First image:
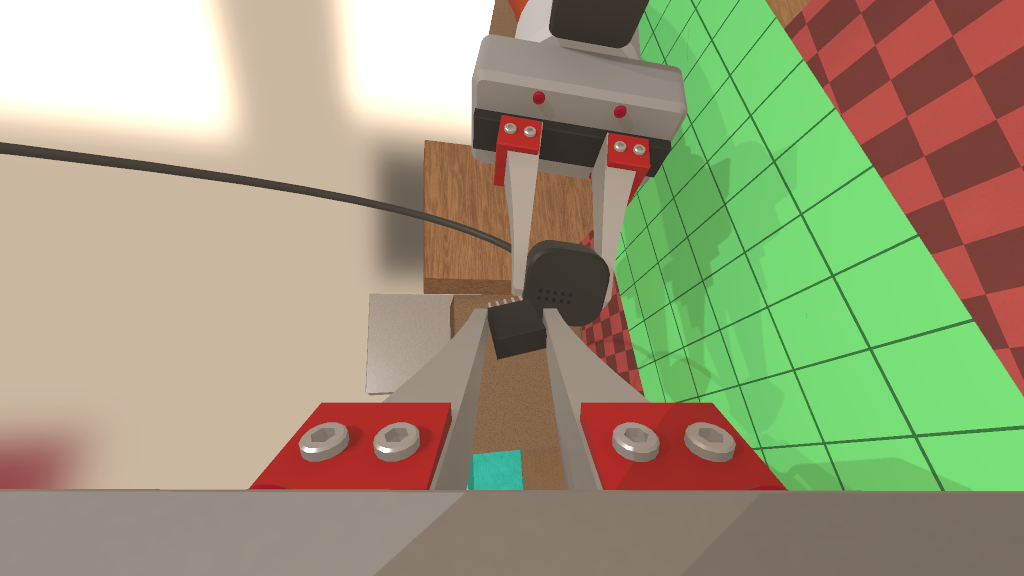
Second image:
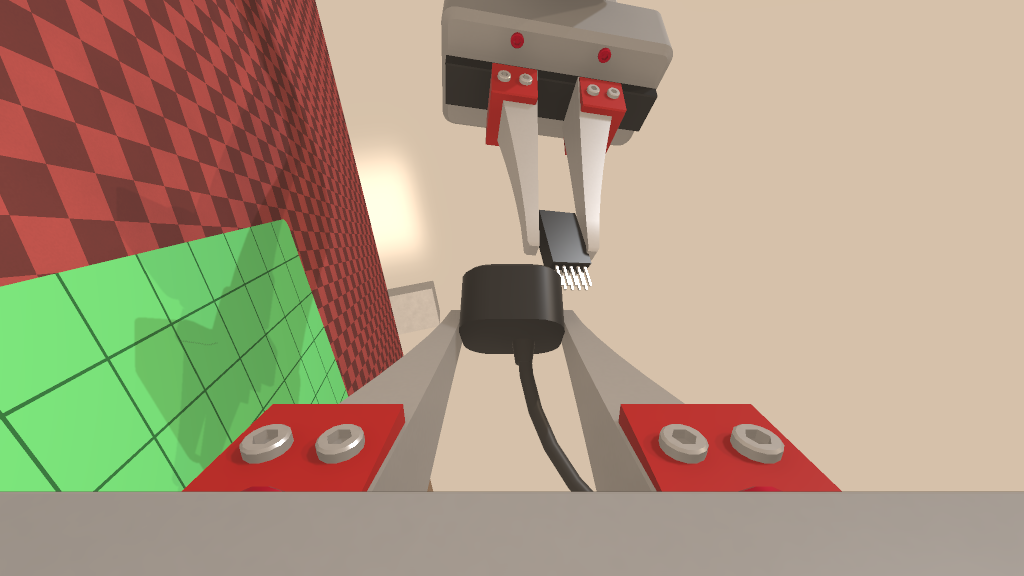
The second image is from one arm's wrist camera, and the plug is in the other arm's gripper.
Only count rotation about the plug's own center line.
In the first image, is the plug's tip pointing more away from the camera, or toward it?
Away

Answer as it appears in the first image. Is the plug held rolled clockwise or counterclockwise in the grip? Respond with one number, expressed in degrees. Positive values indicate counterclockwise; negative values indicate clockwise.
10
